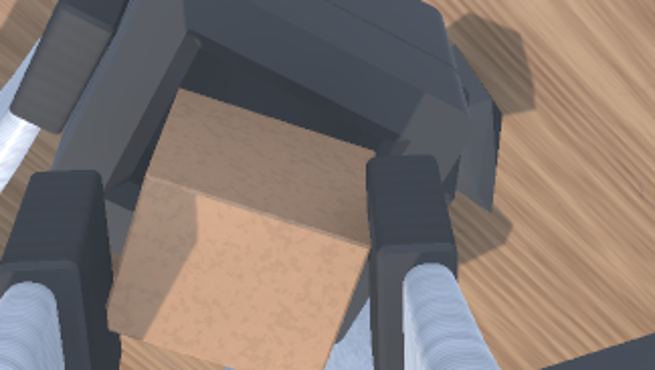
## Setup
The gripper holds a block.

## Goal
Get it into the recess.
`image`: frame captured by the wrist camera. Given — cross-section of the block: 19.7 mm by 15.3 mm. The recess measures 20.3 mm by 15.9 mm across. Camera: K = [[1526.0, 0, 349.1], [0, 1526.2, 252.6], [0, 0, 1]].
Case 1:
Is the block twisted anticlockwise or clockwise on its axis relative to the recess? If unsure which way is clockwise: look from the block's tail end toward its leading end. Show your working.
Across its leading end, its midline runs from [158, 157] to [350, 218]
Matched to the recess, that would run from [164, 141] to [342, 233]
So it's rolled about 11° anticlockwise
Final answer: anticlockwise
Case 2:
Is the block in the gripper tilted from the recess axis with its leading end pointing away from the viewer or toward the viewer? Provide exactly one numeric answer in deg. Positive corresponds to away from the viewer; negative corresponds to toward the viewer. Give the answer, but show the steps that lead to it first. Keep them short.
Leading end at [254, 188]
20 mm back along its center line: [234, 280]
If it were straight, that would be at [250, 286]
The difference has a component of 4.9 px toward the viewer
At about 10.19 px/mm, that's 4.9 / 10.19 = 0.5 mm
Its tail end leans asin(0.5 / 20) = 1° that way, so its leading end points away from the viewer
Final answer: 1
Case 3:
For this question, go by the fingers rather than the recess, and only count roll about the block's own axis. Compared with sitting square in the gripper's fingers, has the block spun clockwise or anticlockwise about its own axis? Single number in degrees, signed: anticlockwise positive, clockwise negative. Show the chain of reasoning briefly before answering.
Across its leading end, its midline runs from [158, 157] to [350, 218]
Square in the fingers, that would run from [154, 189] to [355, 186]
So it's rolled about 20° clockwise
Final answer: -20
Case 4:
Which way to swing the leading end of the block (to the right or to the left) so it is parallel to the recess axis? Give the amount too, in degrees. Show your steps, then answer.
Leading end at [254, 188]
20 mm back along its center line: [234, 280]
If it were straight, that would be at [250, 286]
The difference has a component of 15.8 px to the left
At about 11.64 px/mm, that's 15.8 / 11.64 = 1.4 mm
Its tail end leans asin(1.4 / 20) = 4° that way, so its leading end points to the right
Final answer: left, 4°
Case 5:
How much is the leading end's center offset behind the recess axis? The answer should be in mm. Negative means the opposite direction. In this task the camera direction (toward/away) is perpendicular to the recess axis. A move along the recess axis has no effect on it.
1.0
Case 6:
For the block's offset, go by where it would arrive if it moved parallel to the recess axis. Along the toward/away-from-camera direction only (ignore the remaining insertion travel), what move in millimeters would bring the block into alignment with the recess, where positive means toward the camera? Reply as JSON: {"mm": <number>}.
{"mm": 1.0}
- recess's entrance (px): [254, 168]
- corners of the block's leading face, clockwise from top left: [179, 86], [375, 150], [326, 283], [137, 224]
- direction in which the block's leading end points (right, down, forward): [0.03, -0.44, 0.90]
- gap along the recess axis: 2.5 mm
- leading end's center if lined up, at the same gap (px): [254, 179]
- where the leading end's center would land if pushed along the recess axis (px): [255, 177]
